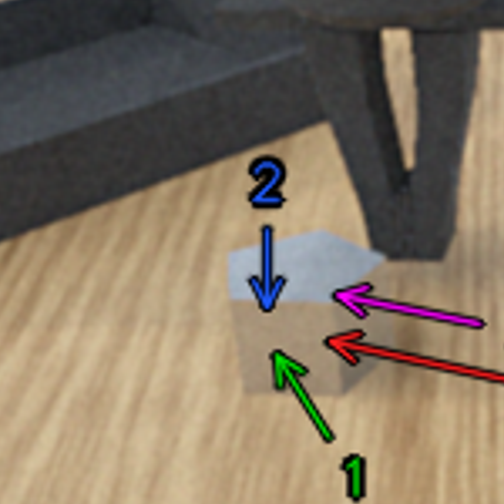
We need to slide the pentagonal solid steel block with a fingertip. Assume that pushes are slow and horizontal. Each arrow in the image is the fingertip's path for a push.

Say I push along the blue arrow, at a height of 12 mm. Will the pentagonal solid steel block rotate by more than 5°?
Yes.
